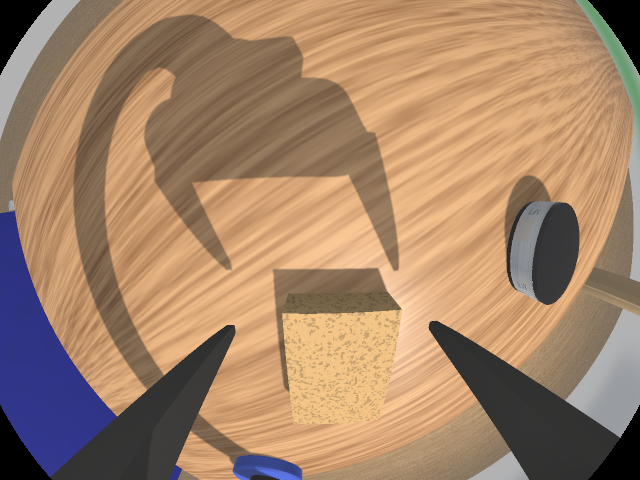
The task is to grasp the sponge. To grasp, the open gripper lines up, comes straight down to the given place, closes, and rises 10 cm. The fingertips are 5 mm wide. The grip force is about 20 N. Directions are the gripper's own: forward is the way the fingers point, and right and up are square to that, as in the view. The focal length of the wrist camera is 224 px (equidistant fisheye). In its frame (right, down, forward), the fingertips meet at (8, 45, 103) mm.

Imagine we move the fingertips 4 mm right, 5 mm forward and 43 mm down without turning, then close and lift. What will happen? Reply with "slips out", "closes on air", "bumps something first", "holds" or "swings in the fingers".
closes on air

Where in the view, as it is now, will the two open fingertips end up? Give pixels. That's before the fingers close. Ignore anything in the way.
(255, 382) and (417, 375)

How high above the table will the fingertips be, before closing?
32 mm
